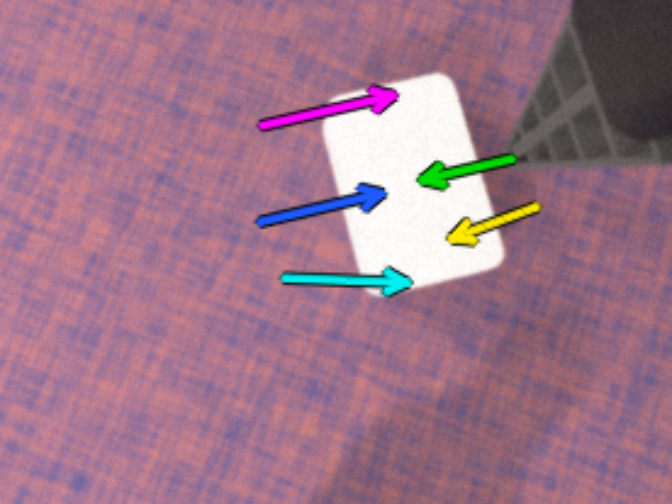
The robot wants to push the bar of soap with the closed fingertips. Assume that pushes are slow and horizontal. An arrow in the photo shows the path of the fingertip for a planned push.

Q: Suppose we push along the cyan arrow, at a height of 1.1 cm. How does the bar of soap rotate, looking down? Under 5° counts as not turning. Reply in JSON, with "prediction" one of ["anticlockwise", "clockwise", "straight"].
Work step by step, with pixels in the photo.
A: The push goes from (284, 278) to (406, 282).
In the photo, it goes mostly right.
The center of mass is at (407, 186).
The push's line passes below the center of mass.
Pushing right, below the center of mass, turns it counterclockwise.
Answer: {"prediction": "anticlockwise"}
